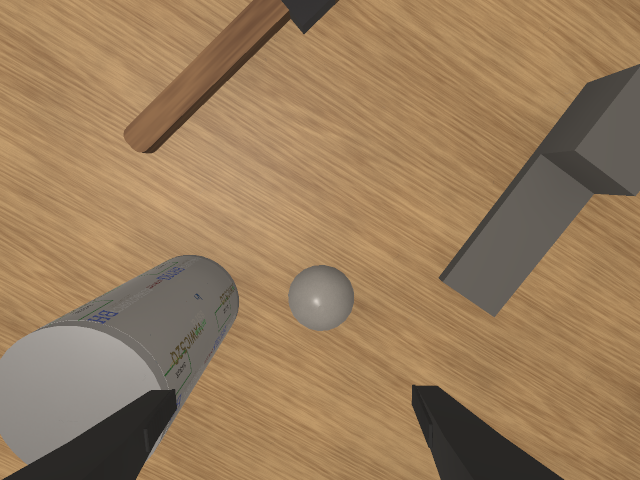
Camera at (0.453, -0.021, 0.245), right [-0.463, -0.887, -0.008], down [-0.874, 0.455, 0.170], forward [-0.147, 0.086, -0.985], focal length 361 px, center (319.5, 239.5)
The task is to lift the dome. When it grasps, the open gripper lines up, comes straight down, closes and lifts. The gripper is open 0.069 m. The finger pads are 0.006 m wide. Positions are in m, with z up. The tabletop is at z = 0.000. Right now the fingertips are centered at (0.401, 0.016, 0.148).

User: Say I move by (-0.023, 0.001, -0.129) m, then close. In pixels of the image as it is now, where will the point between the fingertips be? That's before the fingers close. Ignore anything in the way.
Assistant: (324, 307)

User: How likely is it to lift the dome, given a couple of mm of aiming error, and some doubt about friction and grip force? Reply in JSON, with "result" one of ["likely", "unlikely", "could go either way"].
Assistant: {"result": "unlikely"}
